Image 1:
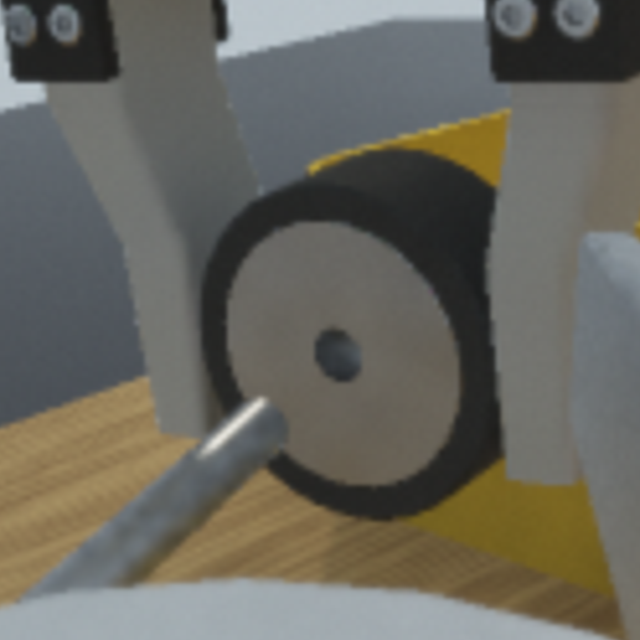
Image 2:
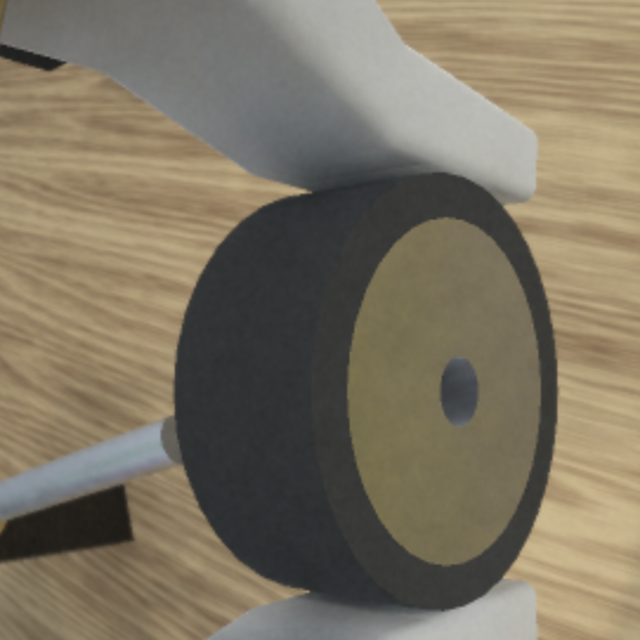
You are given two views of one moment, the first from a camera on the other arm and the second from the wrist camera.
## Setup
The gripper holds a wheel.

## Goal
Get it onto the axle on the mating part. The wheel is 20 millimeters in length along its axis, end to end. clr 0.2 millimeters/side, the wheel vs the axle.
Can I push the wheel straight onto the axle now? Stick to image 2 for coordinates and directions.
Not yet. Tilt the wheel's rear end 13° toward the top of the picture and 4° to the far side, pivoting on its leading end. Then slide it straight on.
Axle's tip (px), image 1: [260, 427]
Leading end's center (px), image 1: [338, 355]
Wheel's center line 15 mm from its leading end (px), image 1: [396, 321]
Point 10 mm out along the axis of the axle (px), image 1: [290, 400]
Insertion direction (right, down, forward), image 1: [-0.38, 0.19, -0.91]
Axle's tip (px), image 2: [180, 439]
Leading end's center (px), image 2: [321, 391]
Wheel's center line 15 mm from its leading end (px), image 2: [420, 391]
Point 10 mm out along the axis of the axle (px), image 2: [225, 424]
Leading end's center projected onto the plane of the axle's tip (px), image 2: [179, 438]
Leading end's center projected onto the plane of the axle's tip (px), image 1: [259, 427]
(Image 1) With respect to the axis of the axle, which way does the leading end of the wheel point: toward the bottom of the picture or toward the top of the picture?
Down
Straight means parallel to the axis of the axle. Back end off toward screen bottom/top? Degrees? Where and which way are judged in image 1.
Toward screen top, 3°
